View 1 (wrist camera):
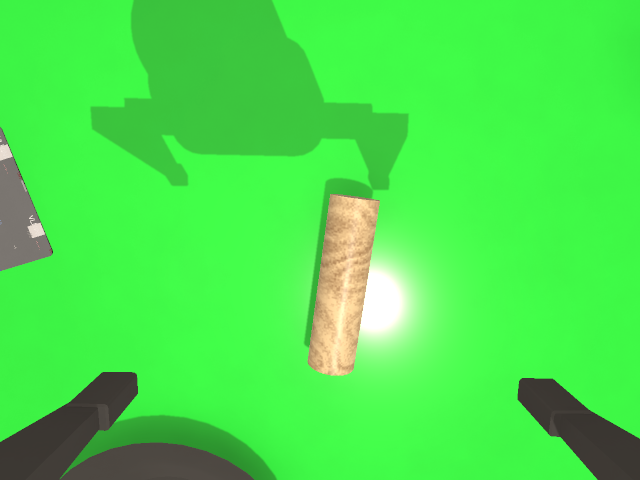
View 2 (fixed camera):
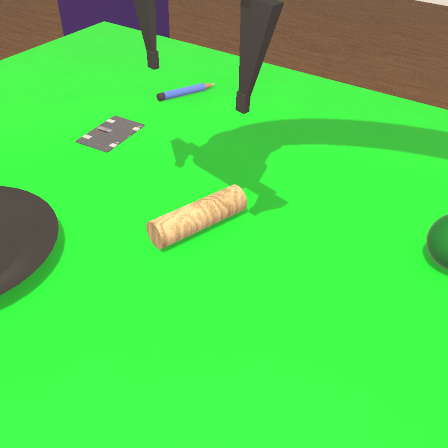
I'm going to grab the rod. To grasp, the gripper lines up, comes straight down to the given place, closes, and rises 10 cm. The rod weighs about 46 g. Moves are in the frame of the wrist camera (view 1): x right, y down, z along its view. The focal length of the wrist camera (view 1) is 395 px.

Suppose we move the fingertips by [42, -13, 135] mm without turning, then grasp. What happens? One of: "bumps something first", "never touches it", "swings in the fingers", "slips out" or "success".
success
